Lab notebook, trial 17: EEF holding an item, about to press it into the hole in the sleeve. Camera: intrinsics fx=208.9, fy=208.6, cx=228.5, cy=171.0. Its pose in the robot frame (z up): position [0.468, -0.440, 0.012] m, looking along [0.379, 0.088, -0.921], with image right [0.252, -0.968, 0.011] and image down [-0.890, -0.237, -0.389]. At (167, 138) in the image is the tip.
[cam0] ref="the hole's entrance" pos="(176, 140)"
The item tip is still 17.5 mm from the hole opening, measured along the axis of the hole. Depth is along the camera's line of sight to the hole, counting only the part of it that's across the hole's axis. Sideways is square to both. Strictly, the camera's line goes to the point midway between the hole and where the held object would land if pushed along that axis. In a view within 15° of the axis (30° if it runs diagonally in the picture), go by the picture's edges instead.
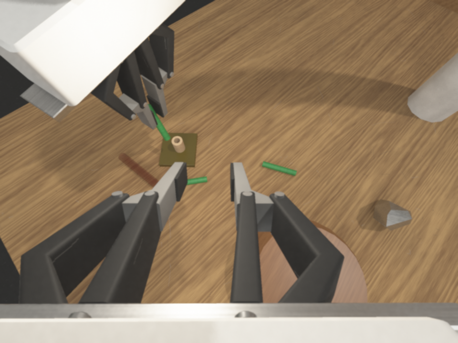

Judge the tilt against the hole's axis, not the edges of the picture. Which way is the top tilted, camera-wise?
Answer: Away from the camera.
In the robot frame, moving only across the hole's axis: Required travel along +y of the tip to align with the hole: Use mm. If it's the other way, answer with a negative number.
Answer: -4.8
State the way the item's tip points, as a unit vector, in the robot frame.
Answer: [-0.22, -0.32, -0.92]
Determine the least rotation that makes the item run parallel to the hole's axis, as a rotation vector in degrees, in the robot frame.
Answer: [19, -13, 0]
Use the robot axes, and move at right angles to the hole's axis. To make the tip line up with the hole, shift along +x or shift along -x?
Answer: +x
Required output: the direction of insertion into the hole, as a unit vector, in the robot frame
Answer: [0.00, 0.00, -1.00]
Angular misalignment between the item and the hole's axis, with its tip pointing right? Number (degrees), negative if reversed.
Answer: 6
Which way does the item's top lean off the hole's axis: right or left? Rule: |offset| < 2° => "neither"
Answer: Left
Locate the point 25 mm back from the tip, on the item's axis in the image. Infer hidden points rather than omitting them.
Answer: (157, 122)
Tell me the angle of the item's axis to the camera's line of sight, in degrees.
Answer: 57°
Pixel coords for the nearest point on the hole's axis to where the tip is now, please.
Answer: (173, 133)
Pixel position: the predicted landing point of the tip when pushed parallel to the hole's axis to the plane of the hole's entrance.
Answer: (171, 145)
